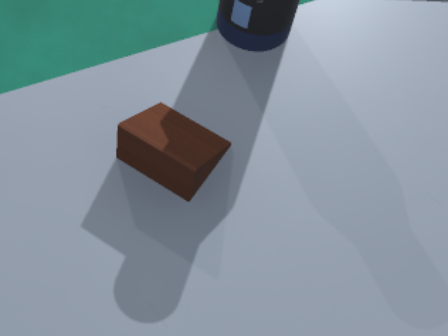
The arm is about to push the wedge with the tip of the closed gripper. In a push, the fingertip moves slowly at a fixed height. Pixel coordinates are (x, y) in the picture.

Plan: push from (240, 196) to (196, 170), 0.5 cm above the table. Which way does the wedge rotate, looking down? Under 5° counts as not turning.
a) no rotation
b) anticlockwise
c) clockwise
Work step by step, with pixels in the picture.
In the picture, it goes mostly left.
The center of mass is at (169, 148). Projected to the push's height, it's at (168, 153).
The push's line passes through the center of mass.
Pushing left, through the center of mass, slides it with almost no turn.
Answer: a
